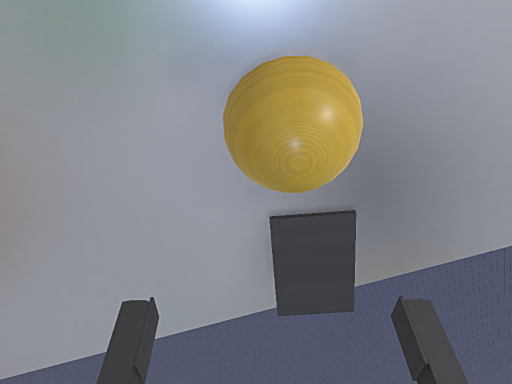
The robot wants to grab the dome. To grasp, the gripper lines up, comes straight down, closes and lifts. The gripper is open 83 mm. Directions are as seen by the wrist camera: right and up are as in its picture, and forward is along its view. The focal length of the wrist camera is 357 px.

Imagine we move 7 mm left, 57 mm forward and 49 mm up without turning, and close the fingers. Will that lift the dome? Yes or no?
No

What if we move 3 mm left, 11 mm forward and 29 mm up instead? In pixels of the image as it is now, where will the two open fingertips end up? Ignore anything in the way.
(155, 221) and (375, 221)
